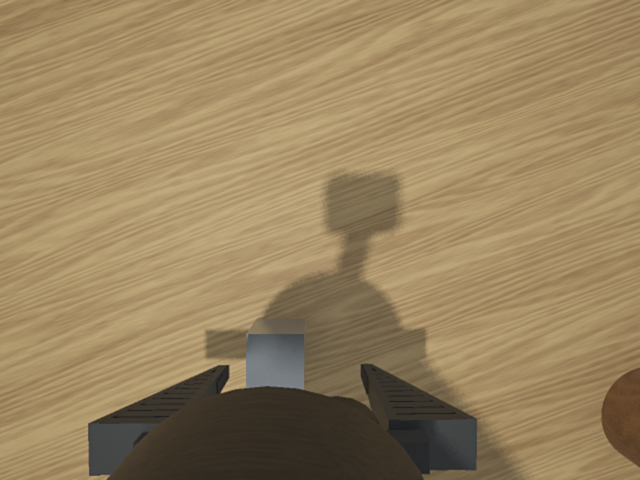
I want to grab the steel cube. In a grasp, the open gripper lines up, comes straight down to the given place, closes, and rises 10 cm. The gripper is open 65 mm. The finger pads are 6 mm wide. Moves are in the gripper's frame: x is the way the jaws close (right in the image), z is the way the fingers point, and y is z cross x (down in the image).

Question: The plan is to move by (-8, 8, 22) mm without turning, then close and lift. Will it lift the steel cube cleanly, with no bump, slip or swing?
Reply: Yes

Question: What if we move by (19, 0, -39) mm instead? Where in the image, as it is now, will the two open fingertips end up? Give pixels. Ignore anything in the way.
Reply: (254, 414) and (425, 412)
